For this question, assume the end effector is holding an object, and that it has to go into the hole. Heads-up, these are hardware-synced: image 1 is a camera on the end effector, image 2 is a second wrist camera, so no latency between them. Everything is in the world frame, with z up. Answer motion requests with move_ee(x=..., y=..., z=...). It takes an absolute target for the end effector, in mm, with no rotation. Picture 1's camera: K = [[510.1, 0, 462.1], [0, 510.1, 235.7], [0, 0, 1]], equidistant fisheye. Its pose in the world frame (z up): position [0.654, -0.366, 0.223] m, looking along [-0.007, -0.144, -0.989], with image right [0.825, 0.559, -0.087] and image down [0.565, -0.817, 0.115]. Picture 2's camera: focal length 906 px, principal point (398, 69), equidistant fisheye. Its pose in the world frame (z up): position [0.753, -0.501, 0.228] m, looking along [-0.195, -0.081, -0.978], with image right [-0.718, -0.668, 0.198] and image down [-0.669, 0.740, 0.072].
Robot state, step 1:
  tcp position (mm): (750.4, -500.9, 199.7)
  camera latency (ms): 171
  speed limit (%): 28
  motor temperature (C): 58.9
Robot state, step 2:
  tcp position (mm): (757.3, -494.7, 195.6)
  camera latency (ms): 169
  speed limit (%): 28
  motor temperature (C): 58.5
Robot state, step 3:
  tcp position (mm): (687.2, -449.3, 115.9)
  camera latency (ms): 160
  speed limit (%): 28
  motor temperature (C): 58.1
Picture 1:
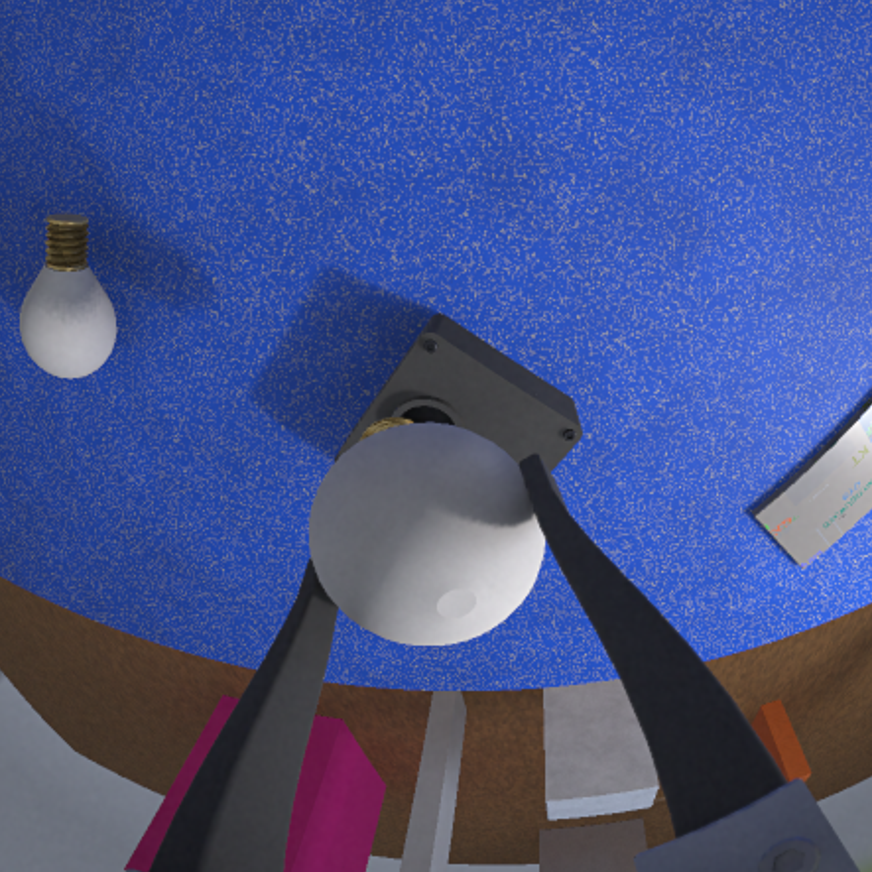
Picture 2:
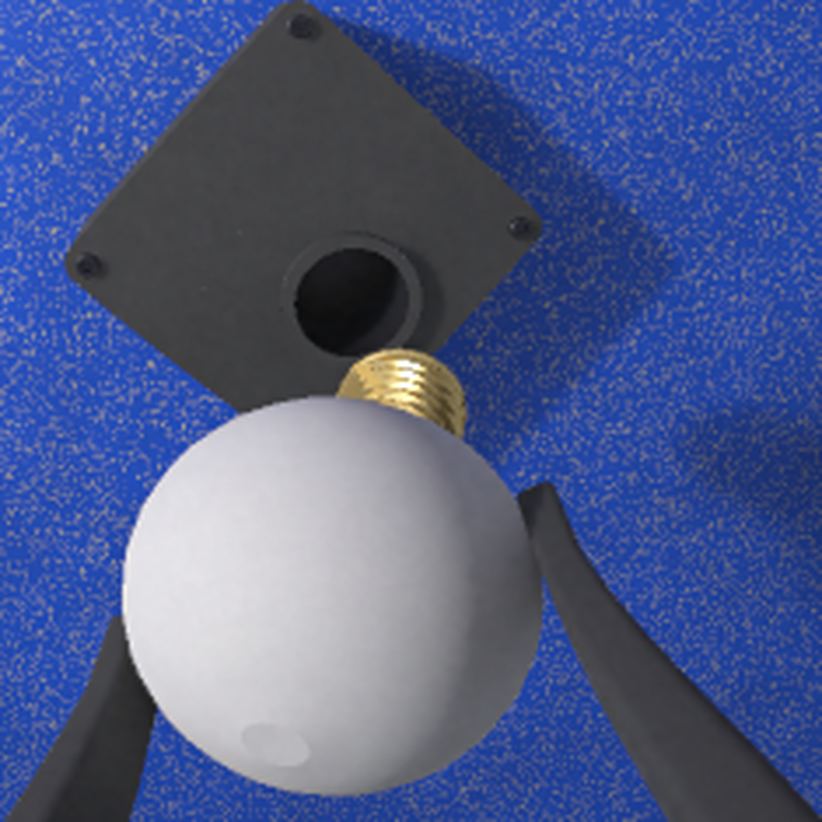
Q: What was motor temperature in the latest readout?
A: 58.1 C

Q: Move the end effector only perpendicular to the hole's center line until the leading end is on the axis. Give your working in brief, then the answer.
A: Now at (687.2, -449.3, 115.9)
Move by (11.7, -4.3, 0.0)
x: 687.2 + 11.7 = 698.9
y: -449.3 - 4.3 = -453.6
z: 115.9 + 0.0 = 115.9
So: move_ee(x=698.9, y=-453.6, z=115.9)

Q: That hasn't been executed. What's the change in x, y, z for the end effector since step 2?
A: (-70.1, 45.4, -79.7)

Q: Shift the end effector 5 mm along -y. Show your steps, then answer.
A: Now at (687.2, -449.3, 115.9)
Move by (0.0, -5.0, 0.0)
x: 687.2 + 0.0 = 687.2
y: -449.3 - 5.0 = -454.3
z: 115.9 + 0.0 = 115.9
So: move_ee(x=687.2, y=-454.3, z=115.9)
